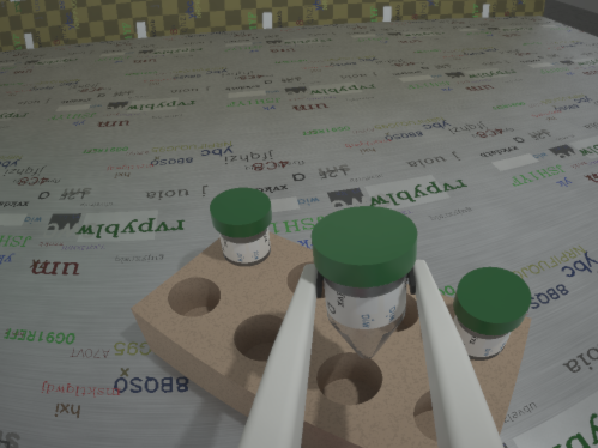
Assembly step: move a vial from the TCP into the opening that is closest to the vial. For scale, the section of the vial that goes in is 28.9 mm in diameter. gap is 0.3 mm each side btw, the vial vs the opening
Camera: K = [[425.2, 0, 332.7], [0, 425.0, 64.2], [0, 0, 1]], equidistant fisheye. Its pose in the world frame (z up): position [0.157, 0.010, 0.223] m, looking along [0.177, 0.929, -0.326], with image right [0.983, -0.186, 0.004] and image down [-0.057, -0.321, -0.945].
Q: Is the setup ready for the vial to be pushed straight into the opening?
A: No. Tilt the vial's back end 4° right and 7° closer to the camera, pivoting on its leading end. Move the vial 6 mm left and 1 mm farther from the camera. Then push it straight in.

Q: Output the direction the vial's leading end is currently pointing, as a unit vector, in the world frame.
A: [0.03, -0.14, -0.99]

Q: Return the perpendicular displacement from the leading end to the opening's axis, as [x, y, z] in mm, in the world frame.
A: [-5.6, 2.9, 0.0]

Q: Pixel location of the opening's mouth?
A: (349, 377)

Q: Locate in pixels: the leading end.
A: (366, 352)

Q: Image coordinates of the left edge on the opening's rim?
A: (316, 374)

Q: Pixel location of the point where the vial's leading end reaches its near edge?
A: (366, 358)

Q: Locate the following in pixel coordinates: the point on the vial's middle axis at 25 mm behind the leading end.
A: (366, 311)

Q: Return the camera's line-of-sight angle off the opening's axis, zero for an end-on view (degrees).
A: 29

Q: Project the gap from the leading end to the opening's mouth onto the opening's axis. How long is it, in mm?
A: 26 mm

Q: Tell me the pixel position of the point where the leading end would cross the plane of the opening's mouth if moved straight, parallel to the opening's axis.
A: (363, 380)
